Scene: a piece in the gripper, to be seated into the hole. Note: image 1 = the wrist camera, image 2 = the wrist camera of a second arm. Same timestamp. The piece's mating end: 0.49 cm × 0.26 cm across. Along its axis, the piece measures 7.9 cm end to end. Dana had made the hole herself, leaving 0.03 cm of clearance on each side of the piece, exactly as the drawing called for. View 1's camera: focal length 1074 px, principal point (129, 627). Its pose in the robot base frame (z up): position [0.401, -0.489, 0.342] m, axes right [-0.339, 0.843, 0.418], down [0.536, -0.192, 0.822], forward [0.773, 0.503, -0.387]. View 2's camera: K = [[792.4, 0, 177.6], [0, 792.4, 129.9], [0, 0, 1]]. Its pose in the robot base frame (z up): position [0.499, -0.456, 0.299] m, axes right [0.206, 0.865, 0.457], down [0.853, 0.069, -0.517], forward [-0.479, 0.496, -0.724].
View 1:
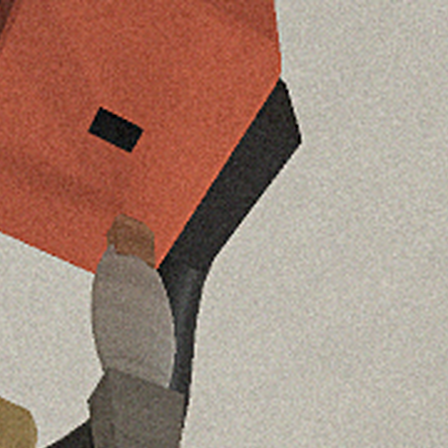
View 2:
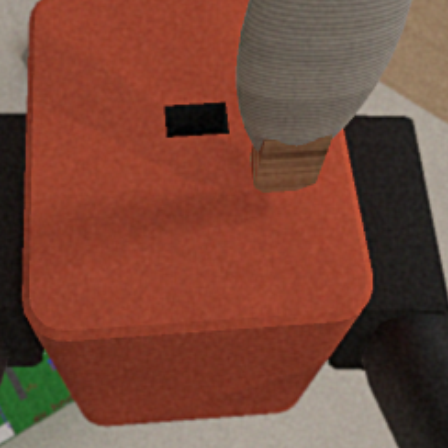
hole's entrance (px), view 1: (115, 130)
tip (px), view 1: (129, 222)
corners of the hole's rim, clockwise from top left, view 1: (99, 106), (144, 129), (130, 153), (86, 131)
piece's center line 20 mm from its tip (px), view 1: (133, 330)
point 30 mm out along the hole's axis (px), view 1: (106, 302)
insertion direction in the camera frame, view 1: [0.02, -0.82, 0.58]
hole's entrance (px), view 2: (196, 119)
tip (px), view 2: (278, 183)
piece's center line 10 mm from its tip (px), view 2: (297, 117)
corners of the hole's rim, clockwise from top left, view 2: (164, 105), (225, 101), (229, 133), (166, 137)
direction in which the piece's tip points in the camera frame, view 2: [-0.03, 0.53, 0.85]
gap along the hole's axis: 2.6 mm
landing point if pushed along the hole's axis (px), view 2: (275, 197)
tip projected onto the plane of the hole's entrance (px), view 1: (130, 209)
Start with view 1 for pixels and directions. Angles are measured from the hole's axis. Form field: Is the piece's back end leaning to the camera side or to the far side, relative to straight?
The back end leans 1.5° to the camera side.
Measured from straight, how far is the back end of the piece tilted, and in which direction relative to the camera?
1.5°, toward the camera
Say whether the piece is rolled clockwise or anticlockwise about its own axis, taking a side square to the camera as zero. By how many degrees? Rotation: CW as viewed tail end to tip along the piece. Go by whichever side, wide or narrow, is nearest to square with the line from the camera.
28.5° clockwise
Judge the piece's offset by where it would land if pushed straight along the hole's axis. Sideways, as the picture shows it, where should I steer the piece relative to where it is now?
Further left
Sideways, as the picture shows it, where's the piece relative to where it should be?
Too far right
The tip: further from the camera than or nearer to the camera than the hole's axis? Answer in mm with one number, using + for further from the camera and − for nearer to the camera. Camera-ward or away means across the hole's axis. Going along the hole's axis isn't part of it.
+9.8
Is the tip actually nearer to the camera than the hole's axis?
no
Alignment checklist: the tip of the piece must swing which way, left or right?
right
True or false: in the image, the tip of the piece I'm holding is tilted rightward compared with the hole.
False
